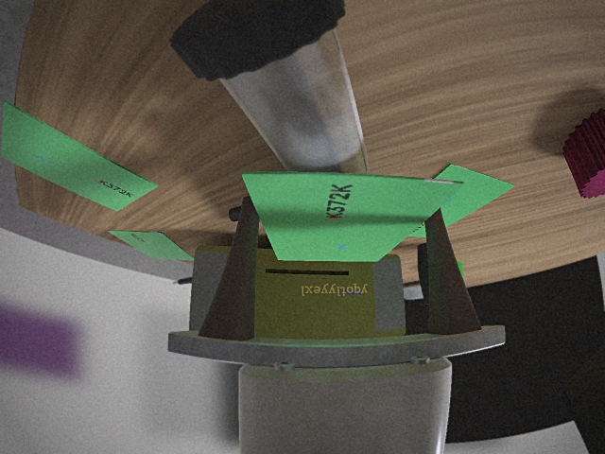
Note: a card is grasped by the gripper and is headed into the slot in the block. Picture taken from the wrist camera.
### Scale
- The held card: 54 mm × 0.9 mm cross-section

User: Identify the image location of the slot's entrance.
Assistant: [308, 272]
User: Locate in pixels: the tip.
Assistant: [328, 260]
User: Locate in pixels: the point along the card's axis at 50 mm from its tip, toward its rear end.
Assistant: [341, 229]
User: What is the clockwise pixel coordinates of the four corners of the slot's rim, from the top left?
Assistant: [265, 268], [348, 271], [348, 275], [265, 272]
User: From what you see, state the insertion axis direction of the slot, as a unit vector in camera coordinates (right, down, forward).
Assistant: [-0.19, 0.35, 0.92]
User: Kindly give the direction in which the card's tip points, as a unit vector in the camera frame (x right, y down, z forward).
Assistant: [0.01, 0.34, 0.94]
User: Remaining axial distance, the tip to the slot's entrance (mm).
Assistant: 33 mm
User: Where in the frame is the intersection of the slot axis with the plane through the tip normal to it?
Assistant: [321, 260]
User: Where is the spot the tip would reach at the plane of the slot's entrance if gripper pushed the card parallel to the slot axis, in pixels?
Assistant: [314, 272]
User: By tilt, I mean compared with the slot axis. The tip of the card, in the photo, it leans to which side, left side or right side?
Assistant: right
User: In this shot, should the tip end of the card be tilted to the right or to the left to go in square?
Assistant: It should be tilted to the left.
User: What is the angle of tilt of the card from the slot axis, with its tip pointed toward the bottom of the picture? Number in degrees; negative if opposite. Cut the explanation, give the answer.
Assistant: -1
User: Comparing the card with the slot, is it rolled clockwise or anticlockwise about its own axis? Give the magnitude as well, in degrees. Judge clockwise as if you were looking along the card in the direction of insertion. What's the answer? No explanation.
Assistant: Clockwise, 1°
